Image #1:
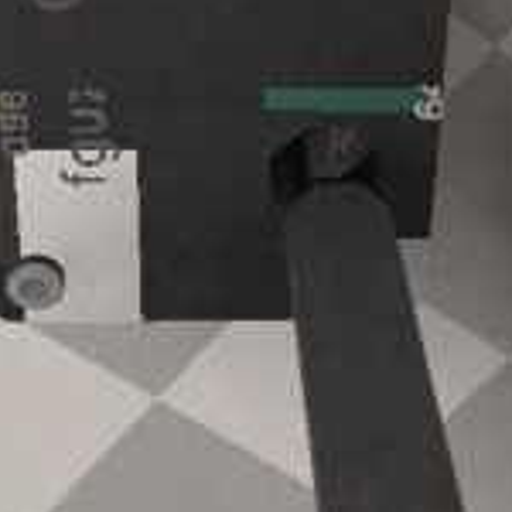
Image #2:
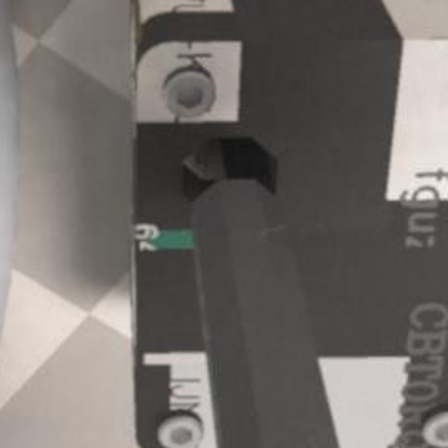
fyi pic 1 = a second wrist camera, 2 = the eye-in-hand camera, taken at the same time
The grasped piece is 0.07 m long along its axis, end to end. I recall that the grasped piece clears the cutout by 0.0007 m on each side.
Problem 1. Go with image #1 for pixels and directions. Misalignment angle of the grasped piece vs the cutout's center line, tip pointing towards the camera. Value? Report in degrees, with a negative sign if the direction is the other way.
0

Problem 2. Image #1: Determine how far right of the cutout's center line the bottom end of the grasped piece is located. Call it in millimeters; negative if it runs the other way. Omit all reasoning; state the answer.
0.2
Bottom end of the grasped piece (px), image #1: [336, 226]
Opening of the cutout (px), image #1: [325, 176]
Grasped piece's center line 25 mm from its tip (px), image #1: [376, 443]
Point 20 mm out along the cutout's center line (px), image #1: [352, 322]
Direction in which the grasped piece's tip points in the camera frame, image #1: [-0.02, -0.40, 0.92]
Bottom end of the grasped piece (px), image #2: [235, 216]
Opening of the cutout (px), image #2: [229, 177]
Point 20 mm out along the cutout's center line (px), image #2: [252, 303]
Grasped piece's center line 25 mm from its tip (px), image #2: [268, 403]
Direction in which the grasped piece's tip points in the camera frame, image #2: [-0.02, -0.39, 0.92]
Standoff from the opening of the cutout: 7.3 mm
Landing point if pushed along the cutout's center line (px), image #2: [227, 175]
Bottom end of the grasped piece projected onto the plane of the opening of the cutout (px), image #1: [328, 178]

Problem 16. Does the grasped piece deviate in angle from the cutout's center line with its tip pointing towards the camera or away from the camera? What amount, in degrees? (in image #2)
0 degrees
